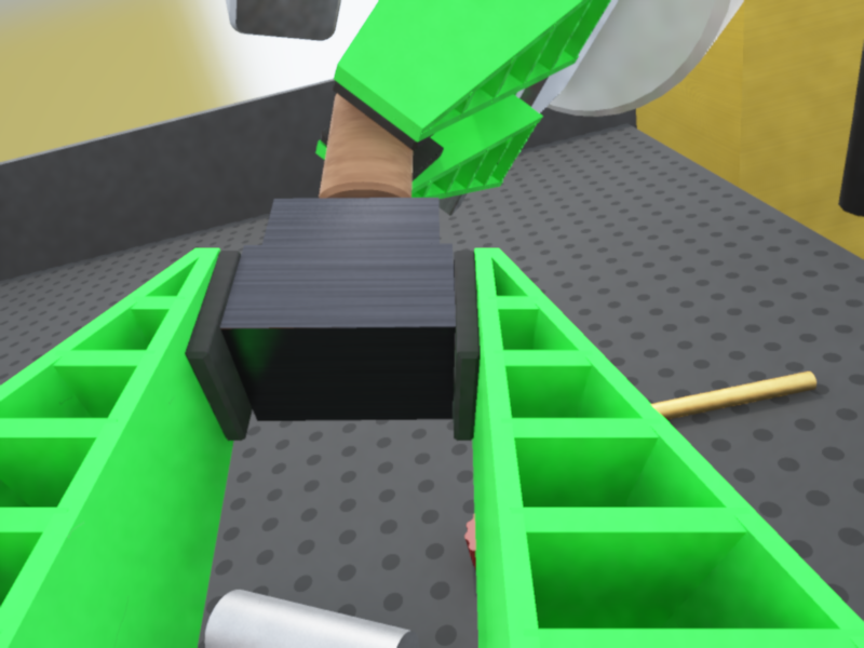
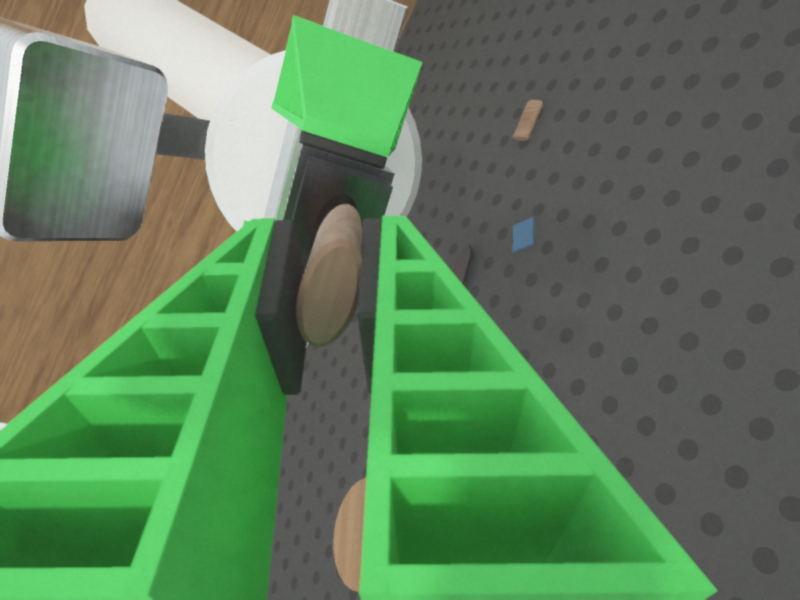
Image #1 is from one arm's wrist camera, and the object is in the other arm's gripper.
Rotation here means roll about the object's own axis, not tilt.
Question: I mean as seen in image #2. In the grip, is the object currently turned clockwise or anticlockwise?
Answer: clockwise

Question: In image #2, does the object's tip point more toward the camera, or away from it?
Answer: away
